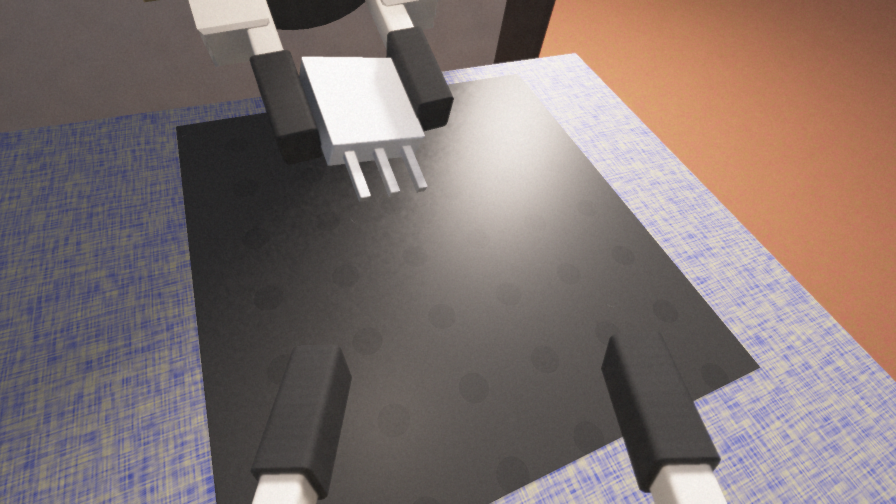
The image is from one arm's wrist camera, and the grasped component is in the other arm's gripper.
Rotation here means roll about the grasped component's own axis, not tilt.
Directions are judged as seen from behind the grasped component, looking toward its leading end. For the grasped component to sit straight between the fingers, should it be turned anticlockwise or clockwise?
Clockwise
